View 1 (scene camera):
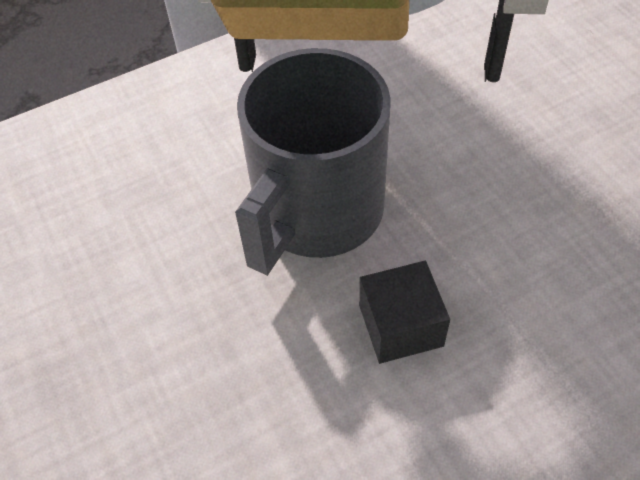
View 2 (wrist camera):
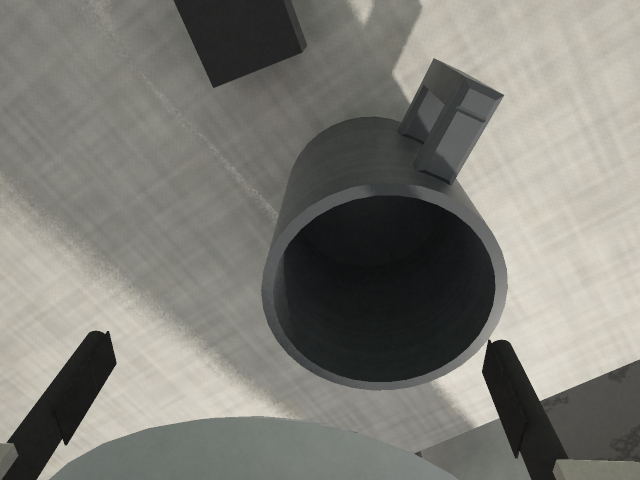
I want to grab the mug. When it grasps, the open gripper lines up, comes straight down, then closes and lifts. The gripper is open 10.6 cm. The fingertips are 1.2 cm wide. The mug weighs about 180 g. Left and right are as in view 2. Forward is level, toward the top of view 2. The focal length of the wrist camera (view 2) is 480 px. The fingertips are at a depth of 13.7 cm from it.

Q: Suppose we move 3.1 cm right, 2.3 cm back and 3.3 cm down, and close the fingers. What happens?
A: It slips out as the fingers close.

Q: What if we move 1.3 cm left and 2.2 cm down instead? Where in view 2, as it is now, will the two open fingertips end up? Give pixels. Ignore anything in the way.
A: (102, 302) and (424, 309)

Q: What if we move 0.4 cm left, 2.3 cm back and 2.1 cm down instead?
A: (140, 361) and (446, 368)
